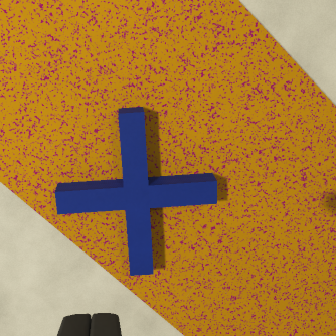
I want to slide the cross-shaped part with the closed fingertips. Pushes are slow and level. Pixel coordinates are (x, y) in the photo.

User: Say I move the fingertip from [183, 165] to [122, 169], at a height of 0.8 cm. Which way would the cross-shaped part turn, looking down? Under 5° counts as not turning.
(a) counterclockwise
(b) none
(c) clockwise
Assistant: a
